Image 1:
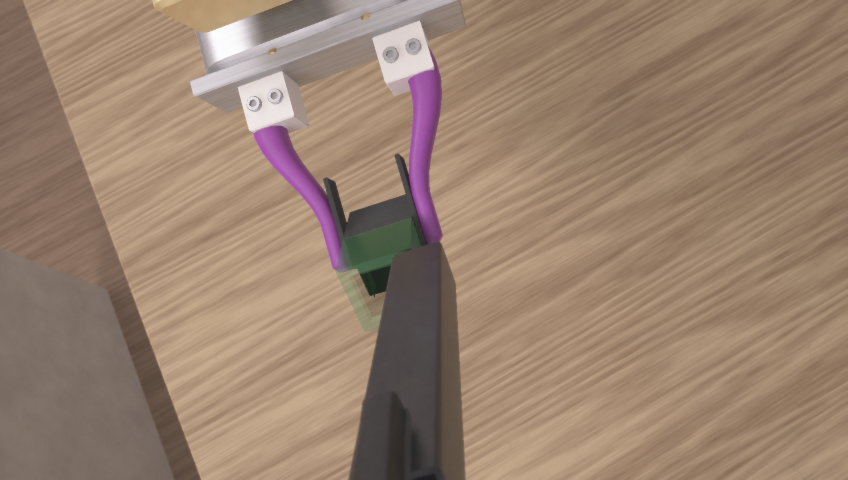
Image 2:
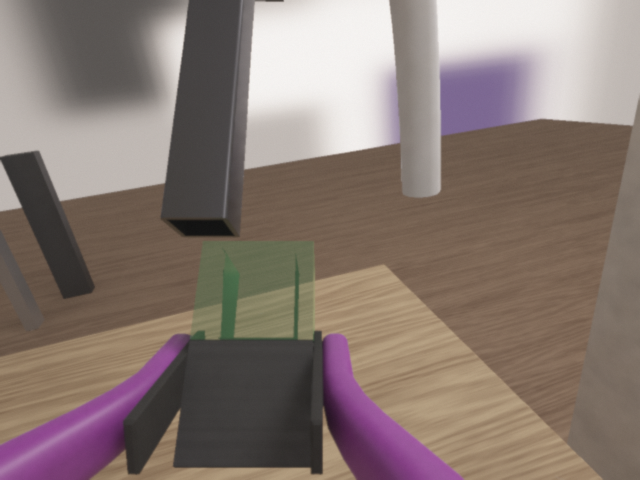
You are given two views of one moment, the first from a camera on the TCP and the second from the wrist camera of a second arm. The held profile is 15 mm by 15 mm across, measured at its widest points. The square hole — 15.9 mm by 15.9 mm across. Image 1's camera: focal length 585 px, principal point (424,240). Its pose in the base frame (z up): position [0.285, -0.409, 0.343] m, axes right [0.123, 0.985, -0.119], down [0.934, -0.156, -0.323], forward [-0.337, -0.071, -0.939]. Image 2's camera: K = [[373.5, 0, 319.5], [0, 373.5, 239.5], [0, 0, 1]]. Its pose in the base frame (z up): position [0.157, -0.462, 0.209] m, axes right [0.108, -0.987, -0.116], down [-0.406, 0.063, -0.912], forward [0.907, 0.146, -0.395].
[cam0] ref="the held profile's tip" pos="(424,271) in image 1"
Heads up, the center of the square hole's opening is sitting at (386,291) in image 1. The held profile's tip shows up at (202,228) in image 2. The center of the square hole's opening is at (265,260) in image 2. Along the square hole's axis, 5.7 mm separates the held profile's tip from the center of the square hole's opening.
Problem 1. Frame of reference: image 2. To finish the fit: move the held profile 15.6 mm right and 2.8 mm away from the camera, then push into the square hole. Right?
No. Swing the held profile's back end 6 deg away from the camera, pivoting on its tip. Then make that move, and slide it straight in.

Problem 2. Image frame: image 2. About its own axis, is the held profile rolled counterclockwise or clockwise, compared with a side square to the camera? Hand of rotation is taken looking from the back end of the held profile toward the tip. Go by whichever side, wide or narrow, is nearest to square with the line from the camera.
Clockwise

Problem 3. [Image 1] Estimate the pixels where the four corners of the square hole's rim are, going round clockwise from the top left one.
(353,278), (402,263), (419,305), (372,318)

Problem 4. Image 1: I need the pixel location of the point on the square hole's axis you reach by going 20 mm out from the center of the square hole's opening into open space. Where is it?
(383,330)

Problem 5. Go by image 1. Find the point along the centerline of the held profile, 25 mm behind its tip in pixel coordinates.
(421,311)

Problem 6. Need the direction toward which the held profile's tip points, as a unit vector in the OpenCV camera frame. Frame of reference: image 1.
[0.03, -0.36, 0.93]

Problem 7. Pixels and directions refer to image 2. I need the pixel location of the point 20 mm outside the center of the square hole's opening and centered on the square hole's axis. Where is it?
(269,190)

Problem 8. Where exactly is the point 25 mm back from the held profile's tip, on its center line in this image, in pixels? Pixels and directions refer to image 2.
(211,136)

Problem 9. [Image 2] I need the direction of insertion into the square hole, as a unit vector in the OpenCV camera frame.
[0.00, 0.92, -0.39]

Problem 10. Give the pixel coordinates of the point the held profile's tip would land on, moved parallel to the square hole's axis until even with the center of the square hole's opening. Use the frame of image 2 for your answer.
(199,250)

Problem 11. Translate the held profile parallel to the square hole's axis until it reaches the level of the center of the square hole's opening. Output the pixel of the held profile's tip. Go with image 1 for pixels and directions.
(424,261)

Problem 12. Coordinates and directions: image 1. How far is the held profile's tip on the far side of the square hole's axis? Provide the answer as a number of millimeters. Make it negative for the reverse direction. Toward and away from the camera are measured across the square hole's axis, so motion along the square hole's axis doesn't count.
-11.3
